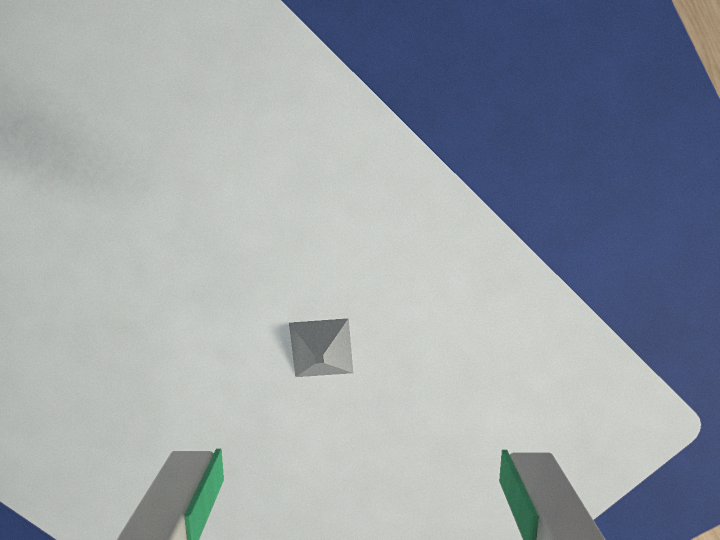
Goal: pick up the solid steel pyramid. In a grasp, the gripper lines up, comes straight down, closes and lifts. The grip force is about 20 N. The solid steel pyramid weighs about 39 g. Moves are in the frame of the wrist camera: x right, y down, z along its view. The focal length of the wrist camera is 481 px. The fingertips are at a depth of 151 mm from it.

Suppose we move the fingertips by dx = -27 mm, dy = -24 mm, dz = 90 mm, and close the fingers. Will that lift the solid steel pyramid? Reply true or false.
false
